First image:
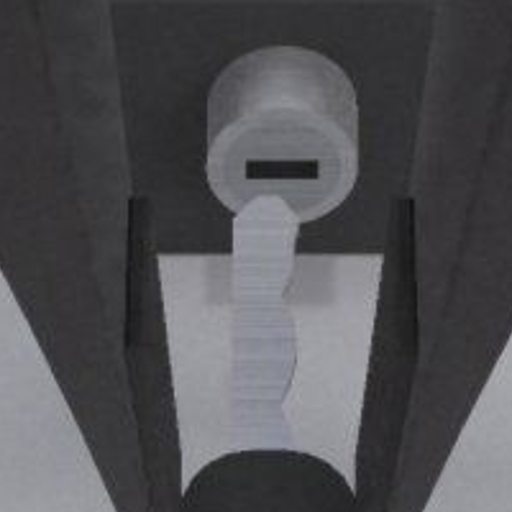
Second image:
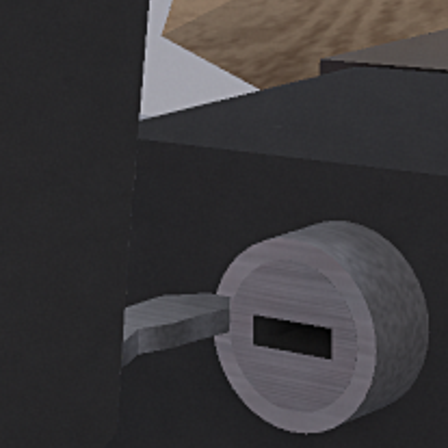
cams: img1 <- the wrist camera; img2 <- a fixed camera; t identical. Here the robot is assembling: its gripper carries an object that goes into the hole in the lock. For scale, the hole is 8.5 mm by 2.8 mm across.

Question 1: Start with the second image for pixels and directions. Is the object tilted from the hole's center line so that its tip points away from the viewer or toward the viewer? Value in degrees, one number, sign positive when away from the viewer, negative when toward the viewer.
0.0
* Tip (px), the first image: (268, 202)
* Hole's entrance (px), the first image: (282, 169)
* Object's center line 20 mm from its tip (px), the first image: (268, 363)
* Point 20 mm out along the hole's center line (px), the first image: (282, 322)
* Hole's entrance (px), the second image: (292, 336)
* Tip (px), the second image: (219, 306)
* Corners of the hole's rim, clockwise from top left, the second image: (253, 314), (332, 328), (332, 359), (253, 344)
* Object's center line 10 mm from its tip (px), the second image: (143, 332)
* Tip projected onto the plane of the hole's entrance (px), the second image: (276, 287)
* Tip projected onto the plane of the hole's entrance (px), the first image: (267, 140)
